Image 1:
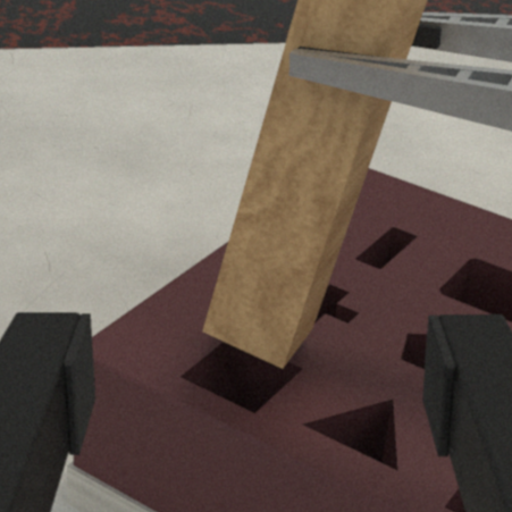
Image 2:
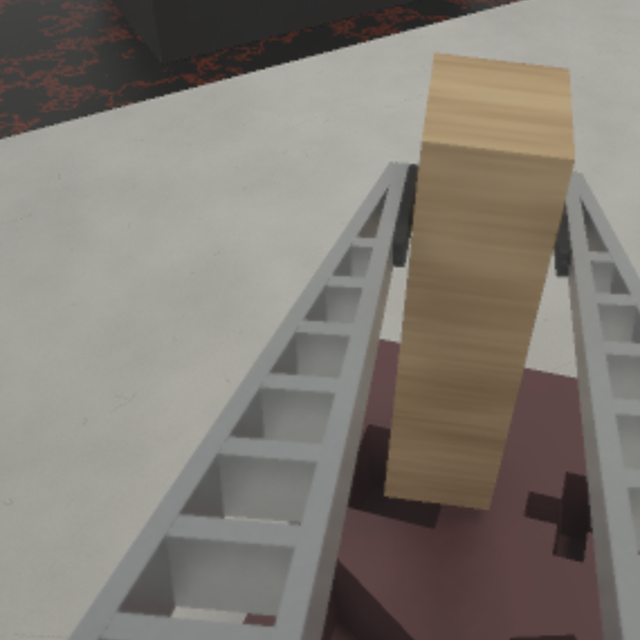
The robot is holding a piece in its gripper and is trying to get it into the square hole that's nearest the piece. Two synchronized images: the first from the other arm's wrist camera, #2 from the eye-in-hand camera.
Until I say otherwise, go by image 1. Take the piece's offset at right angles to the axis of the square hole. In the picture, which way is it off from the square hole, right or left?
right
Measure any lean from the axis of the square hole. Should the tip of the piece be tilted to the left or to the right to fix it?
The tip should be tilted to the right.
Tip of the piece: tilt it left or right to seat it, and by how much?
Right by 10°
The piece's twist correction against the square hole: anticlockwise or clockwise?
The twist correction is clockwise.
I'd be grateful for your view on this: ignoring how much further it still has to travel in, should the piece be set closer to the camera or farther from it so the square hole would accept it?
closer
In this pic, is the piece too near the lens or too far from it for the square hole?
Too far
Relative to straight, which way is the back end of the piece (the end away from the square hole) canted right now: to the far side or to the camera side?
Far side
